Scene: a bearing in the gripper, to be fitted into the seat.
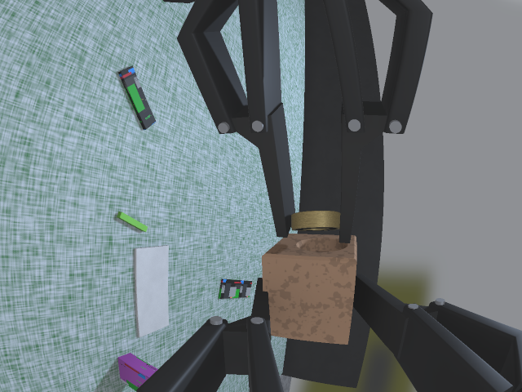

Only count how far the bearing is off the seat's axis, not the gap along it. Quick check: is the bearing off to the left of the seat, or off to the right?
It's off to the left.

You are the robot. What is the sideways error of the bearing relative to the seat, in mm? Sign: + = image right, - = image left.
-3.2 mm

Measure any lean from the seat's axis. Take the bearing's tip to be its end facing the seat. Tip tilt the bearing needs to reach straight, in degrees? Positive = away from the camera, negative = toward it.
+16.5°

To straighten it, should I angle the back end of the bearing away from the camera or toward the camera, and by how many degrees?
Toward the camera, 16.5 degrees

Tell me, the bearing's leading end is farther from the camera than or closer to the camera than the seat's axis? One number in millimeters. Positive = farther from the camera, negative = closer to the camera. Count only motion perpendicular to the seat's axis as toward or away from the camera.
-1.4

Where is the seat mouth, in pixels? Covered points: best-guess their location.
(322, 244)

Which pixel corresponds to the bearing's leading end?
(316, 229)

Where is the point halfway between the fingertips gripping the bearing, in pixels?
(315, 226)

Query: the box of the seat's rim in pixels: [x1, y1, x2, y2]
[297, 238, 346, 251]

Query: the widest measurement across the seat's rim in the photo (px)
49

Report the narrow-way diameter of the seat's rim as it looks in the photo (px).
13

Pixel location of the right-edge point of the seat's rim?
(346, 244)

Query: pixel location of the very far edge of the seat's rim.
(321, 238)

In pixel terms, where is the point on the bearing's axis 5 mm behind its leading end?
(316, 220)

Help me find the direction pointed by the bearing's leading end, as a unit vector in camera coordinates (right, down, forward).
[-0.01, 0.98, -0.21]

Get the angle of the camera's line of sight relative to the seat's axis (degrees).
74.5

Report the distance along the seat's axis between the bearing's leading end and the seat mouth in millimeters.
8.6 mm

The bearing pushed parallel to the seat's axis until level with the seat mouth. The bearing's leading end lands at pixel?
(316, 244)
